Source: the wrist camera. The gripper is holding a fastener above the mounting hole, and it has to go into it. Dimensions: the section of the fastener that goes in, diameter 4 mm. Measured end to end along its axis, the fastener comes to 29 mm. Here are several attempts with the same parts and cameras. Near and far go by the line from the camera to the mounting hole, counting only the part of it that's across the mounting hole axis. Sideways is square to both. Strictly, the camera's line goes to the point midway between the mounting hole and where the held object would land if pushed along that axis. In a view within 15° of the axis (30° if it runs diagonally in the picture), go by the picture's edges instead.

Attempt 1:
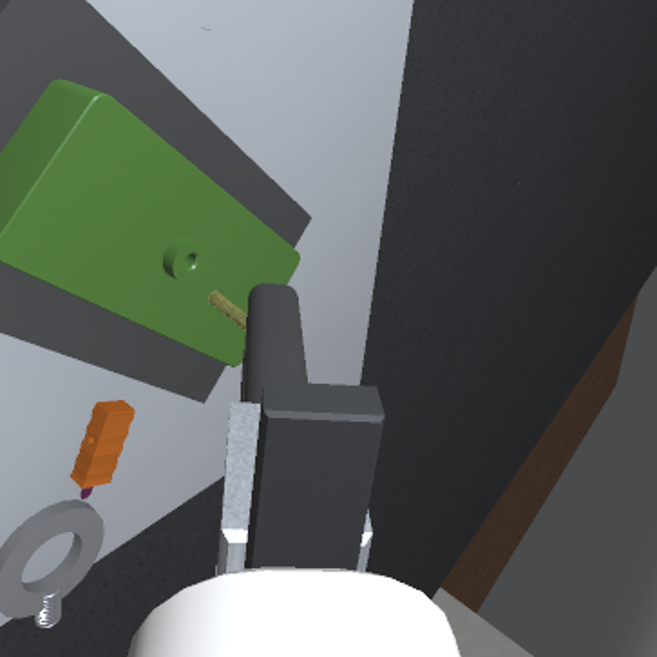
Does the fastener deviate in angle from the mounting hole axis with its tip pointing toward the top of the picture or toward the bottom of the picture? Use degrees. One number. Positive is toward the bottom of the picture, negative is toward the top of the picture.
-7

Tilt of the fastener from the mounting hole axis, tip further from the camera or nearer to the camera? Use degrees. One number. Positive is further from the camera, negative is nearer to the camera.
-5

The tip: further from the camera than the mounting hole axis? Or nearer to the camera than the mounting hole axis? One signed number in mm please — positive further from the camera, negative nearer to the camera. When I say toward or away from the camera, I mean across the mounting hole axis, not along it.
-4.7

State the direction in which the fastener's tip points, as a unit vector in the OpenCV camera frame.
[-0.73, -0.45, 0.52]

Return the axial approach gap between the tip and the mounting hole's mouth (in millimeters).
18.4

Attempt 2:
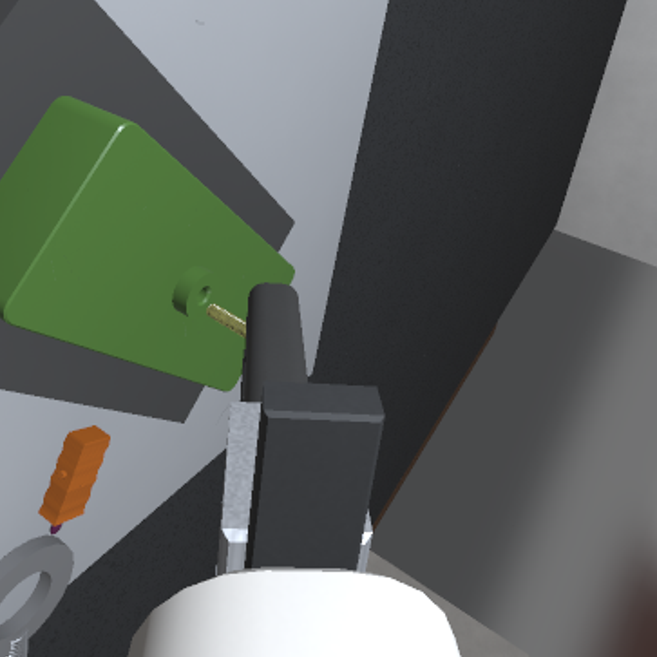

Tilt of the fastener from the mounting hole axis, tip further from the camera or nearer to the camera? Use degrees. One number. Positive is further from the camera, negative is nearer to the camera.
10

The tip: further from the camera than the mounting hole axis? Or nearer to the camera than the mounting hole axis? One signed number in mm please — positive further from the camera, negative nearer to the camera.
6.5

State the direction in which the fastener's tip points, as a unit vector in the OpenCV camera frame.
[-0.75, -0.30, 0.58]

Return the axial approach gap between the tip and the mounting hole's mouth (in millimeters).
0.5

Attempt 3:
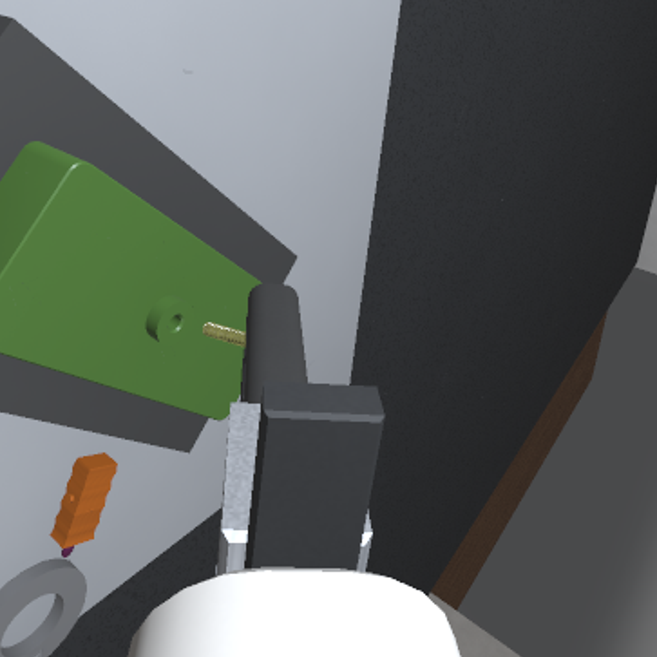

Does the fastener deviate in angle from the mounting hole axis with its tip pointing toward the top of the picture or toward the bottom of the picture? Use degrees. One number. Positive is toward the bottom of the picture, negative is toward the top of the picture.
10

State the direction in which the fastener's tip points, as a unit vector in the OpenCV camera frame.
[-0.81, -0.11, 0.57]

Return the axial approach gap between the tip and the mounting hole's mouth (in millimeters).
11.1

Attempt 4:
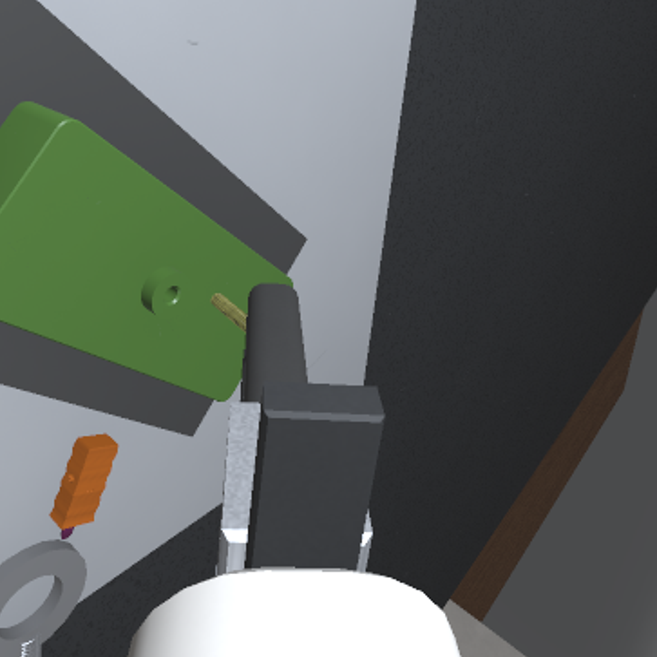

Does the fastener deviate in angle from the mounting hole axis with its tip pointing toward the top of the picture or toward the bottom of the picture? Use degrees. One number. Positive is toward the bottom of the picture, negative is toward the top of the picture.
-7

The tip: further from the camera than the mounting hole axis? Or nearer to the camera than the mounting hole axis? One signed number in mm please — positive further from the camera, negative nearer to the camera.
6.0

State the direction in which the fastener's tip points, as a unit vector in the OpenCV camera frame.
[-0.68, -0.42, 0.60]

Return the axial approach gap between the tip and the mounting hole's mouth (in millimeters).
9.2

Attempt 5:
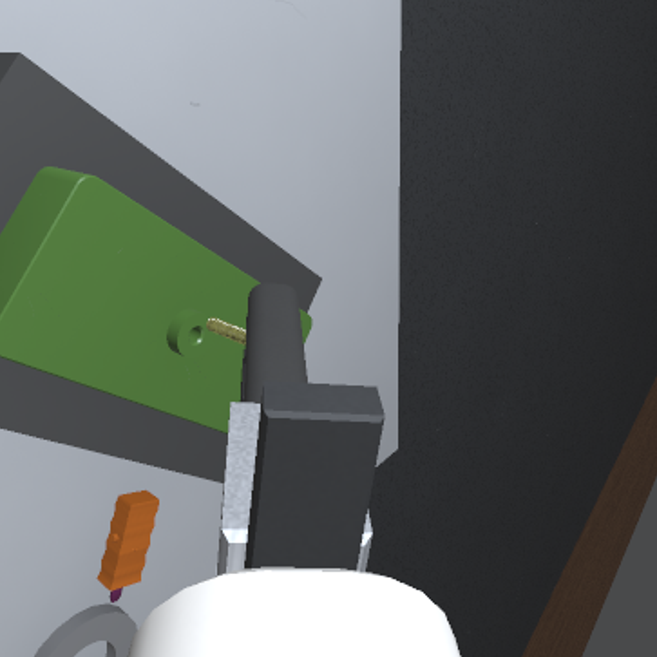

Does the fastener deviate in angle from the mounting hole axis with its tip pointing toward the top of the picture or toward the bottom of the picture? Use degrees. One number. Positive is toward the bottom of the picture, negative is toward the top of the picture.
0

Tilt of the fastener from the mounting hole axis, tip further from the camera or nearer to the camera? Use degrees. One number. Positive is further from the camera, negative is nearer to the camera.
0

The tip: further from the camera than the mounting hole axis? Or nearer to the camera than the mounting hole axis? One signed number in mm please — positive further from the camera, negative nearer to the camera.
-4.3

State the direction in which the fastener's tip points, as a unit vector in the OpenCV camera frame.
[-0.75, -0.16, 0.64]

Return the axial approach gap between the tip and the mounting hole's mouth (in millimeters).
8.3

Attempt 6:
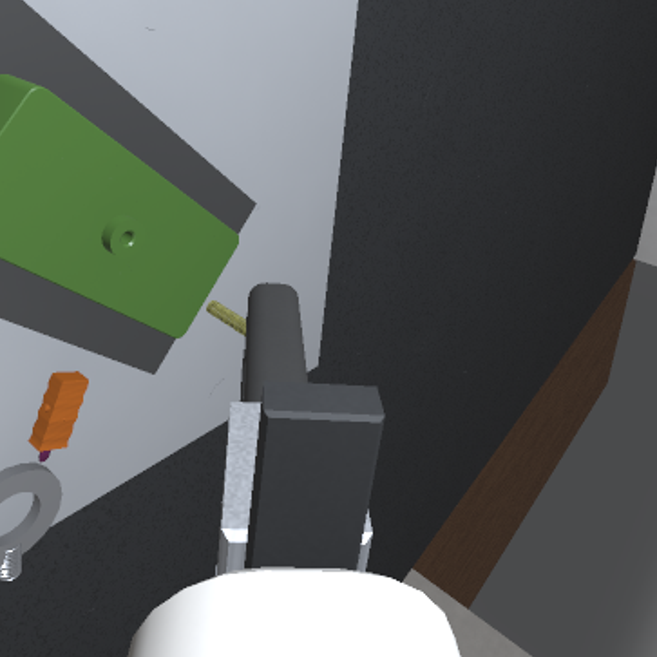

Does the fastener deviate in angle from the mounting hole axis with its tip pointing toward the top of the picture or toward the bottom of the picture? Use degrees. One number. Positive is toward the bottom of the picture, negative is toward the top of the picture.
-2

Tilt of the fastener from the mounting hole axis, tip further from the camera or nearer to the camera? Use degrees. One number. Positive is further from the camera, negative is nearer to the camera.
-1

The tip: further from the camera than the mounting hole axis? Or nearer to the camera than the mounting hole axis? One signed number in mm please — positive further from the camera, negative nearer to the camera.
-6.4

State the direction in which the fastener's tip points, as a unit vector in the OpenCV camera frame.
[-0.75, -0.34, 0.57]

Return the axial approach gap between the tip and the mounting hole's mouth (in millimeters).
52.1

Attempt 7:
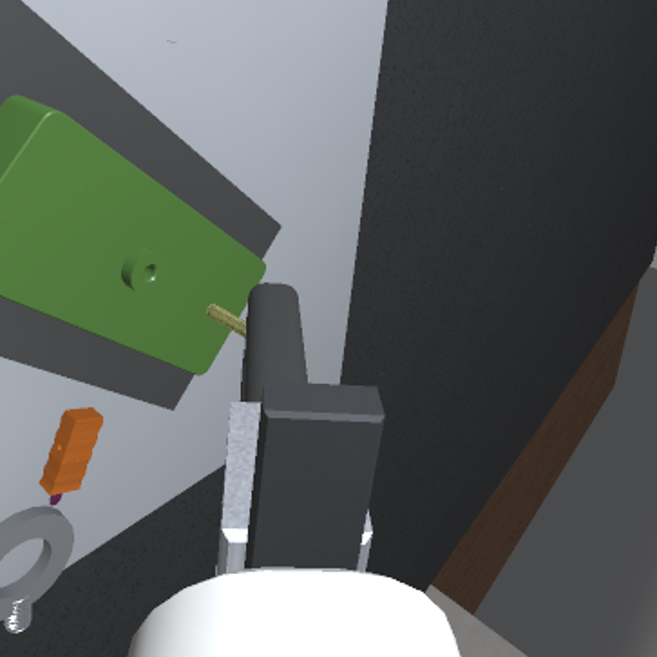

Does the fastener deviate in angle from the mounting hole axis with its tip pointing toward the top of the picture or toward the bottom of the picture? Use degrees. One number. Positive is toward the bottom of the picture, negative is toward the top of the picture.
0

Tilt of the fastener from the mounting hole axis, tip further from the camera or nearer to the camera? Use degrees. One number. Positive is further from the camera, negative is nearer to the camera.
0

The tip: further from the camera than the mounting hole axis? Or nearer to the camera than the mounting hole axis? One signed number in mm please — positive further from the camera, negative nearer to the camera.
0.0

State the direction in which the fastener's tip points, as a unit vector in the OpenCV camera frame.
[-0.75, -0.30, 0.58]

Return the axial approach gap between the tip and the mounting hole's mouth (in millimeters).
28.6

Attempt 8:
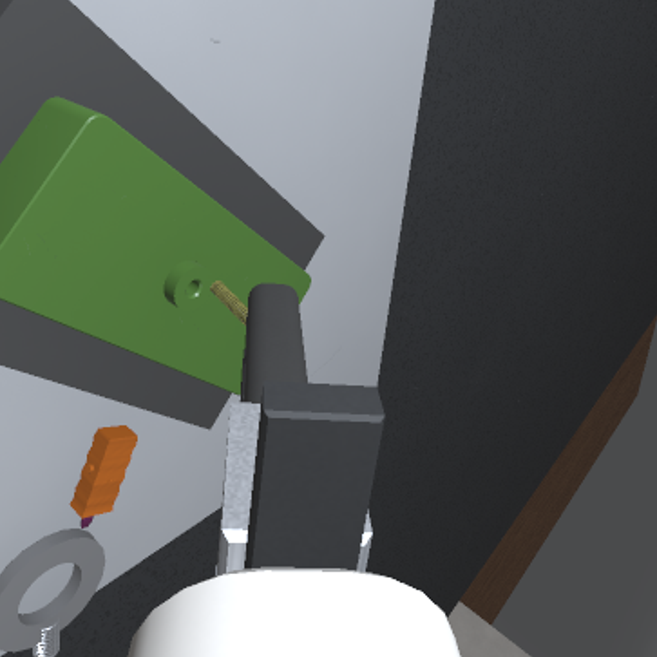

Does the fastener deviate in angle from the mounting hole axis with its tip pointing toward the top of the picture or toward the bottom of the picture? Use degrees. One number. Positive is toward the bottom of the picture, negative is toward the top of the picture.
-12

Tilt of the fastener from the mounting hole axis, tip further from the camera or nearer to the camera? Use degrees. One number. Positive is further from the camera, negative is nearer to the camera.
-11

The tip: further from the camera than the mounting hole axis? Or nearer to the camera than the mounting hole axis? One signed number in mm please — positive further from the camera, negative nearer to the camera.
-2.2

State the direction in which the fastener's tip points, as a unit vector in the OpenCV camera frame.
[-0.68, -0.56, 0.47]

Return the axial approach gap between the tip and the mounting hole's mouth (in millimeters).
8.4
